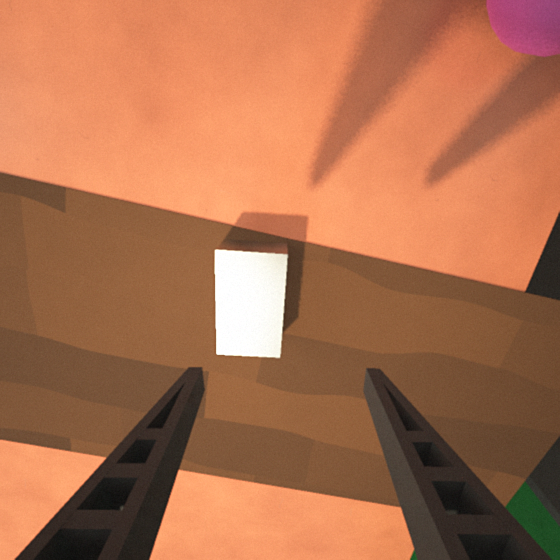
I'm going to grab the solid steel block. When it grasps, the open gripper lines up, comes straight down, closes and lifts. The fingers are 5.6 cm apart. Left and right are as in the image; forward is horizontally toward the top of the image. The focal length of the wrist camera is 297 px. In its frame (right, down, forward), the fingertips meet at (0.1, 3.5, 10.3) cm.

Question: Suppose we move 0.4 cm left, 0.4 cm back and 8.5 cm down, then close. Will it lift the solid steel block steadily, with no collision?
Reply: No.

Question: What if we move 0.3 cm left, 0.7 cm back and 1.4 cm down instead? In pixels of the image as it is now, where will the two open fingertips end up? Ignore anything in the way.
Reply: (206, 369) and (345, 370)

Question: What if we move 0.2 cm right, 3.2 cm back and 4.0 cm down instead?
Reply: (233, 377) and (342, 377)
